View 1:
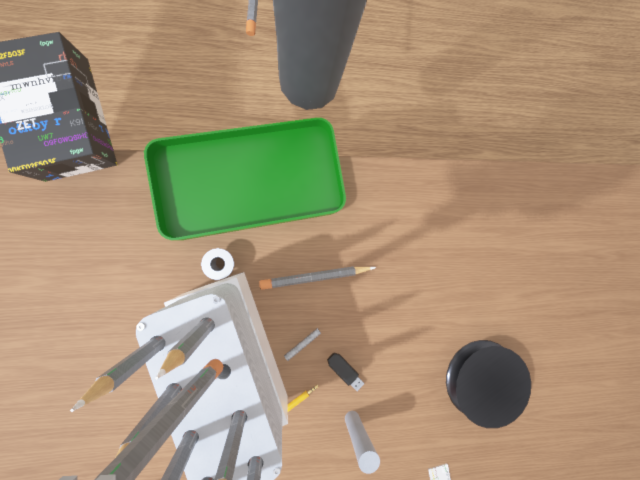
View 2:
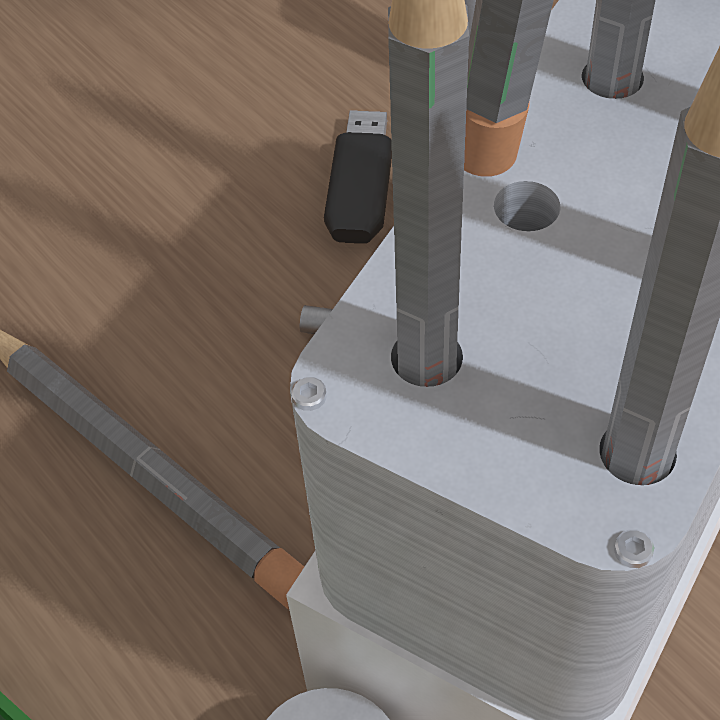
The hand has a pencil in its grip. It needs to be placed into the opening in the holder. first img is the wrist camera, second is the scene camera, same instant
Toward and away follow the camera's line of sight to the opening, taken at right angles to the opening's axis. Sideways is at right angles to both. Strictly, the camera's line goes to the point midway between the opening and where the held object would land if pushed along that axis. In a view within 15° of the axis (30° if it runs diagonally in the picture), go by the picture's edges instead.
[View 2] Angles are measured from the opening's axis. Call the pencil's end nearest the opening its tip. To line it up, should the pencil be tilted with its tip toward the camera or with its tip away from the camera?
Tilt it 4.8° with its tip toward the camera.
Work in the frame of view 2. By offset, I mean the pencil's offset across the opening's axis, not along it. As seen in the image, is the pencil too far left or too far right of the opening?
Too far left
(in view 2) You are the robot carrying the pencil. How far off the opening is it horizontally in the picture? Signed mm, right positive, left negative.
-8 mm
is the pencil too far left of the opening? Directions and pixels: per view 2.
yes
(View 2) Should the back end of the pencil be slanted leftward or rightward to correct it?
It should be slanted leftward.
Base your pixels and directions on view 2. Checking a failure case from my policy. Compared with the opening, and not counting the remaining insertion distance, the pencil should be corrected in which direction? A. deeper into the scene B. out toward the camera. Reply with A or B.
A
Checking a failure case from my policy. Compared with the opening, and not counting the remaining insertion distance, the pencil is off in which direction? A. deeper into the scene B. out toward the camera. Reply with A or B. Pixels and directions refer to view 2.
B
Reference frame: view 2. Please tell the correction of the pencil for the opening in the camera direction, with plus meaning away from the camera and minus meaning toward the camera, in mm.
+10 mm
